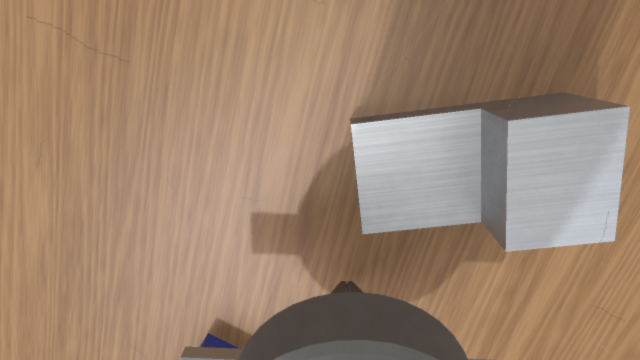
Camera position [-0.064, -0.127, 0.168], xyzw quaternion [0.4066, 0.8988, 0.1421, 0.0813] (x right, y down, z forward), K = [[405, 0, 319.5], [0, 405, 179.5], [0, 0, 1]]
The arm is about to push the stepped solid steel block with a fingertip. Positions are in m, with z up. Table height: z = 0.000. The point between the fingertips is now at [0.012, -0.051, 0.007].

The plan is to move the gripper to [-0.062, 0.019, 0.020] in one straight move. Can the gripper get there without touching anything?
Yes.

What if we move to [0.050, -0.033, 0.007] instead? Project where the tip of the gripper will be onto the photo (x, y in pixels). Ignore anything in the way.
[322, 359]
